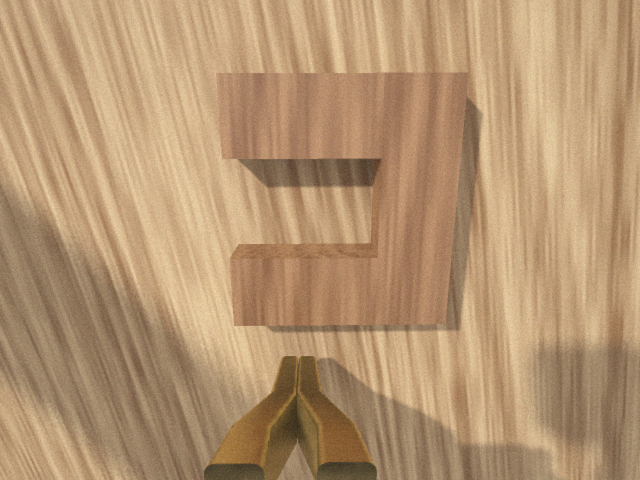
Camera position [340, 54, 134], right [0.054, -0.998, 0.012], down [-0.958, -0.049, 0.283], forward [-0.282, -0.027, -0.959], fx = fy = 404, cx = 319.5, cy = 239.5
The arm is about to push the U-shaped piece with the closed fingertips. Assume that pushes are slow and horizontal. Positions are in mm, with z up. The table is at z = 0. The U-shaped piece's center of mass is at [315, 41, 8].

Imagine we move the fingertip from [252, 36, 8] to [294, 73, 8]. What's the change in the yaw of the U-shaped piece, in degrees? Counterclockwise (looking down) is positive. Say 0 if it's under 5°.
-29
